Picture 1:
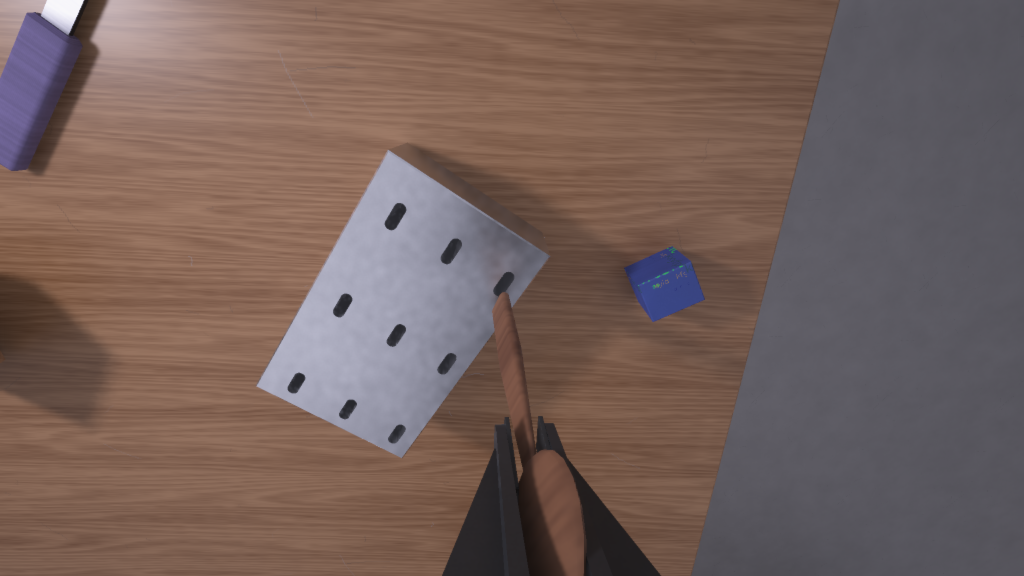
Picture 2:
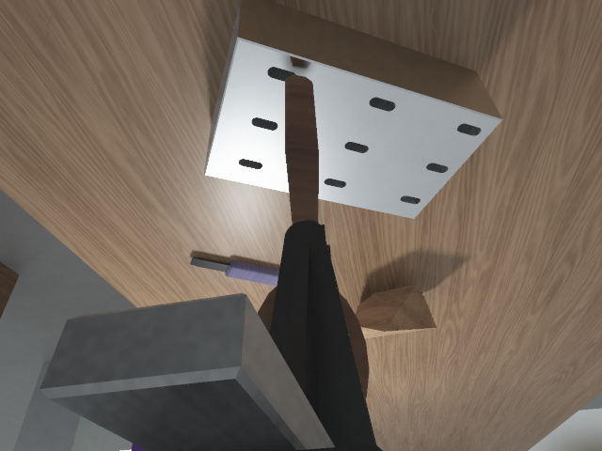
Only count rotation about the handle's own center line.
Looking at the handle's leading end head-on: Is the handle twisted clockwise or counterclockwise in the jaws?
counterclockwise

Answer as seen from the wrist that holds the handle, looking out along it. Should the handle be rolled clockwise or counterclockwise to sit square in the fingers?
counterclockwise

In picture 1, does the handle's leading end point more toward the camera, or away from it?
away
